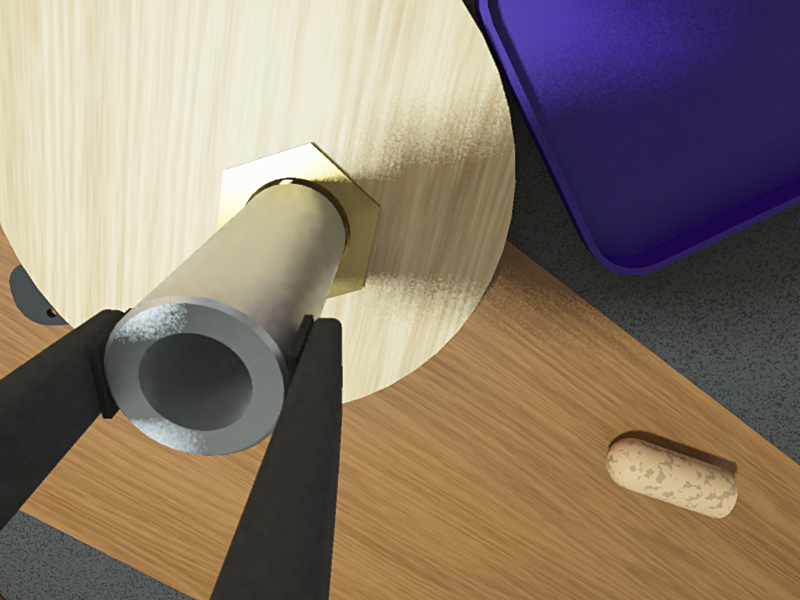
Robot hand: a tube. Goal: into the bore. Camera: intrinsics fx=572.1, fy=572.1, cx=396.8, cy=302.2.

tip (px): [292, 236]
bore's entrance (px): [295, 232]
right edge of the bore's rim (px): [347, 233]
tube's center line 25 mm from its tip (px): [275, 261]
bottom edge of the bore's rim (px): [298, 280]
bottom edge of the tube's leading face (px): [296, 284]
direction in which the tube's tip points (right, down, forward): [0.03, -0.41, 0.91]
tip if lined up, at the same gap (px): [292, 236]
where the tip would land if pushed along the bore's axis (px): [295, 232]
